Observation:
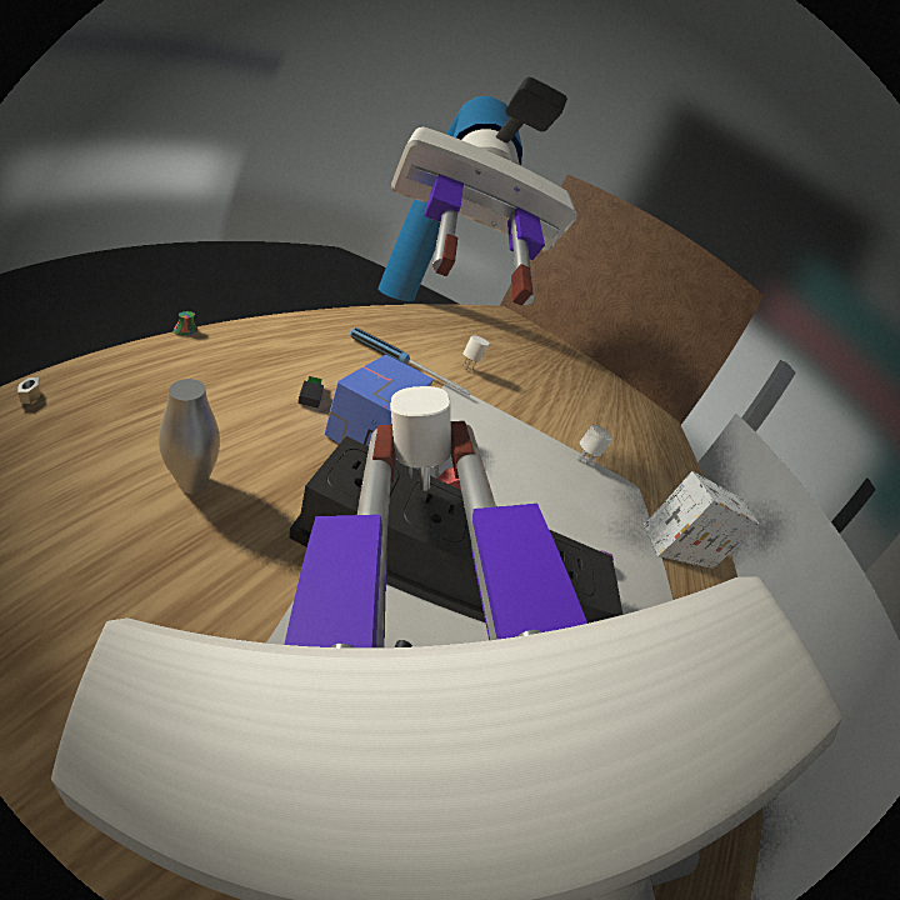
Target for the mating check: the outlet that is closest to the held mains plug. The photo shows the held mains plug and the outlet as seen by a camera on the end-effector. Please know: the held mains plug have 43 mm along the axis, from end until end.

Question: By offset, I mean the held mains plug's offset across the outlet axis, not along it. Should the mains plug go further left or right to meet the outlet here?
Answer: right
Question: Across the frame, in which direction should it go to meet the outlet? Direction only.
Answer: right
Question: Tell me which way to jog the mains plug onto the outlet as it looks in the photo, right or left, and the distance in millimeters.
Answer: Right, 13 millimeters
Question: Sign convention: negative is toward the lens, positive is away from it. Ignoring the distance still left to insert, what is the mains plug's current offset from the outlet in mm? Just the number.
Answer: 2
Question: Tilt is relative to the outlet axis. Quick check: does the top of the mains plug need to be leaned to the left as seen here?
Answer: No.
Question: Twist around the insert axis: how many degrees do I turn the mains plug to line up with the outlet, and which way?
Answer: 16°, clockwise
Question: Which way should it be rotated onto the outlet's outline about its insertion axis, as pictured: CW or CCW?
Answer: CW
